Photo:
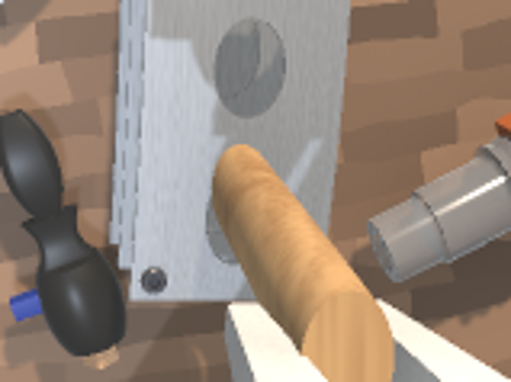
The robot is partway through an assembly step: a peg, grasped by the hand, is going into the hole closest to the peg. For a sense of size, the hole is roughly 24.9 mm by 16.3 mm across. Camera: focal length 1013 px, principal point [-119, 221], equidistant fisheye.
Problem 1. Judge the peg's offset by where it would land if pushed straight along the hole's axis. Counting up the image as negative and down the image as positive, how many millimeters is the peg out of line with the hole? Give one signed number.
-7 mm
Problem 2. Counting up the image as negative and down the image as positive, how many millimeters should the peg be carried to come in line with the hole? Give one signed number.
+7 mm
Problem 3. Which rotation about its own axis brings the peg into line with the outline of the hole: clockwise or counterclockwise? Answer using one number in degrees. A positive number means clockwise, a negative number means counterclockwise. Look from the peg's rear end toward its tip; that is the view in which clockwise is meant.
+9
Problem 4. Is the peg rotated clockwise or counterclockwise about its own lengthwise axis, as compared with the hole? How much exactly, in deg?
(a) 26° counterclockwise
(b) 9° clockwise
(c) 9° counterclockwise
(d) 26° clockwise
c
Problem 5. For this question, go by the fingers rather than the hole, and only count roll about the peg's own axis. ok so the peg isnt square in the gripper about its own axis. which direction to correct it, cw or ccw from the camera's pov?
cw
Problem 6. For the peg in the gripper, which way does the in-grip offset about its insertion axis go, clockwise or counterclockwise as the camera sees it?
counterclockwise
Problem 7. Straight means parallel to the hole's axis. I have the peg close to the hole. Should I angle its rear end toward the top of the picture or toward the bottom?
Bottom
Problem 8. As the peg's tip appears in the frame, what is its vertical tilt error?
Tip tilted down
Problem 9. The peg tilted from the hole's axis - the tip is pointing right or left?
Right
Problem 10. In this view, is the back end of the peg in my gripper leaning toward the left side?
Yes
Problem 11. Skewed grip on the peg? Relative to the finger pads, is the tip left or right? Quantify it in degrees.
Right, 8°
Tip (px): [242, 193]
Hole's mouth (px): [237, 216]
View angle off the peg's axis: 19°
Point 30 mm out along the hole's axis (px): [270, 262]
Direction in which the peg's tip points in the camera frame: [0.16, -0.30, 0.94]
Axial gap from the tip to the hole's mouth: 3 mm
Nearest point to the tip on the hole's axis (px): [241, 221]
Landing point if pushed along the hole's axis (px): [239, 188]
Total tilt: 5°
